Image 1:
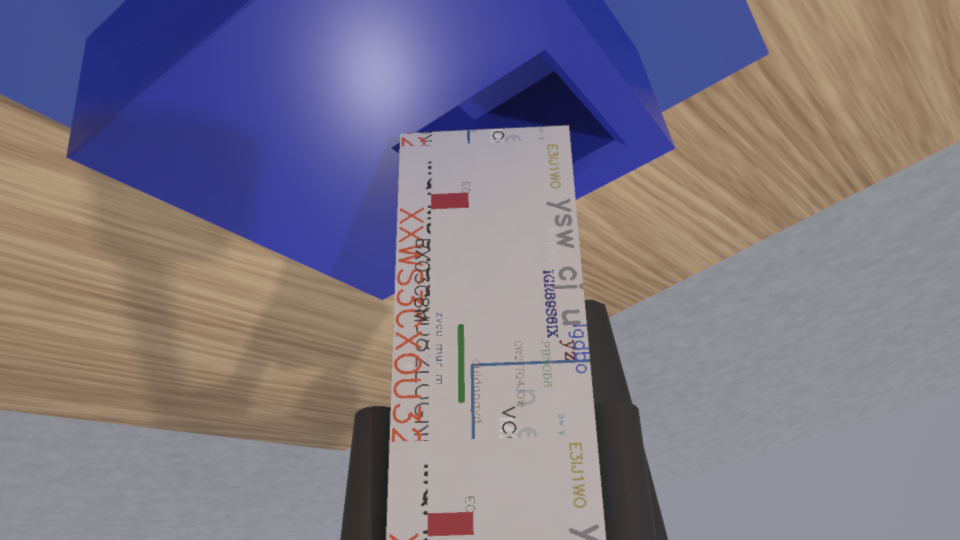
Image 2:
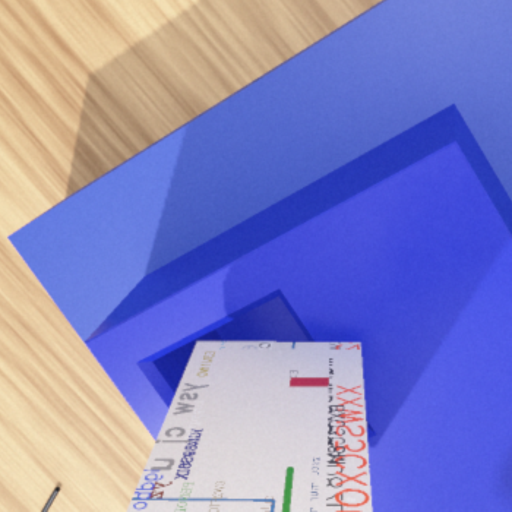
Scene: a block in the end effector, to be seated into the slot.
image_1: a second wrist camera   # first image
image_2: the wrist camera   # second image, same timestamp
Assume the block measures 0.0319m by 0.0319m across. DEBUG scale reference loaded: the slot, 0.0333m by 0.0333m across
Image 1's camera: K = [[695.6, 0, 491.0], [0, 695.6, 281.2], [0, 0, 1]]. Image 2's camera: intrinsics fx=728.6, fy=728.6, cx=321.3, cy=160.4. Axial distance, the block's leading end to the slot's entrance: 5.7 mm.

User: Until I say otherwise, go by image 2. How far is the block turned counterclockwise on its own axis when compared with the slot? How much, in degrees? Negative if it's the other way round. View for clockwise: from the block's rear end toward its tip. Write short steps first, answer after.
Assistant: Across its tip, its midline runs from (200, 414) to (360, 415)
Matched to the slot, that would run from (214, 451) to (348, 377)
So it's rolled about 32° clockwise
=> -32

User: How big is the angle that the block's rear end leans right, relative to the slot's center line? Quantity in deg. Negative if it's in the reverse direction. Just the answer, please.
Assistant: +6

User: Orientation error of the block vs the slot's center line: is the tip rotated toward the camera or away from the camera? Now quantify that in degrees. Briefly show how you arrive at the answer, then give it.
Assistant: Tip at (280, 415)
20 mm back along its center line: (271, 478)
If it were straight, that would be at (255, 485)
The difference has a component of 11.3 px toward the camera
At about 4.64 px/mm, that's 11.3 / 4.64 = 2.4 mm
Its rear end leans asin(2.4 / 20) = 7° that way, so its tip points away from the camera
=> Away, 7°

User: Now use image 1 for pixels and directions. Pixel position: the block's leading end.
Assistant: (488, 175)

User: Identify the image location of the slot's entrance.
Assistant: (514, 147)

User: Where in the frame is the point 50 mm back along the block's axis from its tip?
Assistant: (494, 409)

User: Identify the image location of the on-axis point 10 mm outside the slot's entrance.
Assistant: (523, 184)

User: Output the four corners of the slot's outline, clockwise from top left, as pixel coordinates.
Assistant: (404, 147), (541, 61), (617, 146), (494, 213)

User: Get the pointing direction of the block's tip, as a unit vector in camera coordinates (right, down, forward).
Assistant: [-0.03, -0.91, 0.42]

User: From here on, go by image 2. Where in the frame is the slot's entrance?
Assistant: (254, 398)

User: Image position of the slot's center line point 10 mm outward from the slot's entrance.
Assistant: (241, 428)

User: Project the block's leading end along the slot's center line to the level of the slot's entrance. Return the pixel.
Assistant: (286, 398)

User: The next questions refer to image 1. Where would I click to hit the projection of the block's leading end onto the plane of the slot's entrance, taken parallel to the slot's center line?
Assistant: (483, 154)

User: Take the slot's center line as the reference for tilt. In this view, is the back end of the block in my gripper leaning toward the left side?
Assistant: Yes
